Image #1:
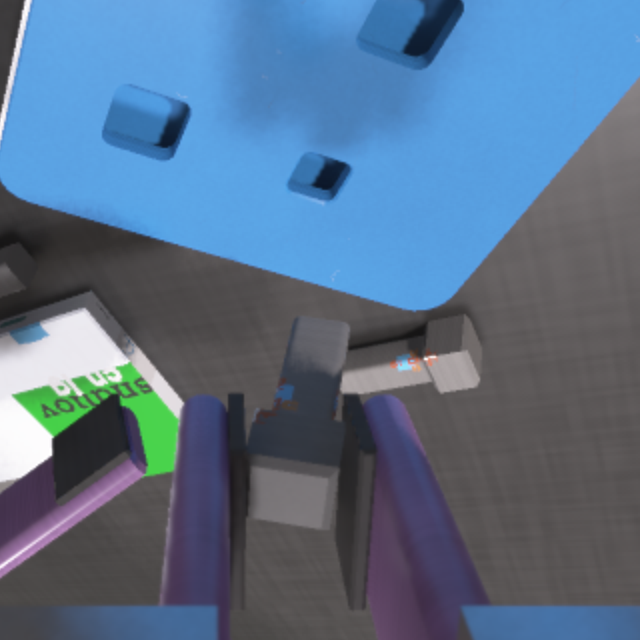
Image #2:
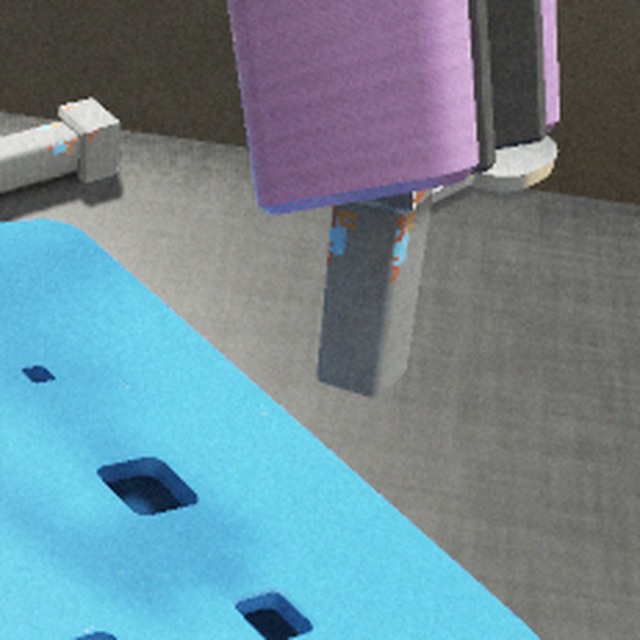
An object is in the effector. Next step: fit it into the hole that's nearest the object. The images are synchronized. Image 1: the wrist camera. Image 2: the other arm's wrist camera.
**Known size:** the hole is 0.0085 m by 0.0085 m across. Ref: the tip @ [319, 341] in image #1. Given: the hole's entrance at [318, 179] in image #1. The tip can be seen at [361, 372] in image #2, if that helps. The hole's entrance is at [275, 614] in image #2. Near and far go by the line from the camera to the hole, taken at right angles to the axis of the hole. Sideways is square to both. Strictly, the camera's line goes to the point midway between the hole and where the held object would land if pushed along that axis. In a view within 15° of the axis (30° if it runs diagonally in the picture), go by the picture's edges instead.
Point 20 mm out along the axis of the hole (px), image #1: [322, 270]
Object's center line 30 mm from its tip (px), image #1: [287, 497]
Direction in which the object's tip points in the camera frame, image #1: [0.20, -0.69, 0.70]
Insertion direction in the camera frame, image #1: [0.02, -0.83, 0.55]
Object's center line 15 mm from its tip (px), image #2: [377, 239]
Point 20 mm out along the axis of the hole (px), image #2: [329, 487]
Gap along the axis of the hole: 35.0 mm
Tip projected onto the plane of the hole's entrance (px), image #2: [262, 612]
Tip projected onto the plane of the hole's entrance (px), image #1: [312, 172]
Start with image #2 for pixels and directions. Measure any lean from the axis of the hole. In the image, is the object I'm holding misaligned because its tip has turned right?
Yes
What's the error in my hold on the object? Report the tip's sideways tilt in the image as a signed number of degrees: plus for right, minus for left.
14°
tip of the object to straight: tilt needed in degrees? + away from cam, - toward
-7°
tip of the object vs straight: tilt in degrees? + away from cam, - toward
+7°
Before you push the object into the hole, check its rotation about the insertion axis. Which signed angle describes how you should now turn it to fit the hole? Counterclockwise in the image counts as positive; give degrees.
-21°
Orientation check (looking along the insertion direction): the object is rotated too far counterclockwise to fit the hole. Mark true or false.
True
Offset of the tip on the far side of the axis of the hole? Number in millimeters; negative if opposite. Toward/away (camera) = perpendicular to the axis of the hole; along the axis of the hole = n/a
-0.7
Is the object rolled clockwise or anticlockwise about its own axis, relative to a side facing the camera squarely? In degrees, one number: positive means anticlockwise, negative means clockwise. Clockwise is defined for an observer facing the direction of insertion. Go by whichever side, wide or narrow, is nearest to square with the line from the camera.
-24
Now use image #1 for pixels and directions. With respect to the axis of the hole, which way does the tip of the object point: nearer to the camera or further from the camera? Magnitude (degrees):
Further, 13 degrees
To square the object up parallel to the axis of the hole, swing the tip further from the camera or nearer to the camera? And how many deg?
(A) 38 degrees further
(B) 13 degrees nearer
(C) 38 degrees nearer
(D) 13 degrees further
B
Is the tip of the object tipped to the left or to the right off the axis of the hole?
Right
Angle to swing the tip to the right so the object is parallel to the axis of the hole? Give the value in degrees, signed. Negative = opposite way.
-9
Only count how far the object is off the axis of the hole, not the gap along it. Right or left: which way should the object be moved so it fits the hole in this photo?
right
